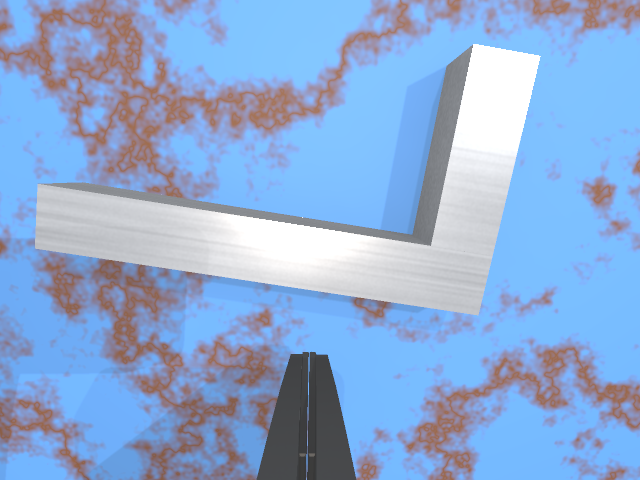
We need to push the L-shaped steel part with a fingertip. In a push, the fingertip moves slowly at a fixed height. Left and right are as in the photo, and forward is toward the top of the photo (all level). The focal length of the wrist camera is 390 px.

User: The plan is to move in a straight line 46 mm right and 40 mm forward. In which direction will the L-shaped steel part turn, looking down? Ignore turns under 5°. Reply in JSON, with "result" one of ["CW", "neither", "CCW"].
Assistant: {"result": "CCW"}
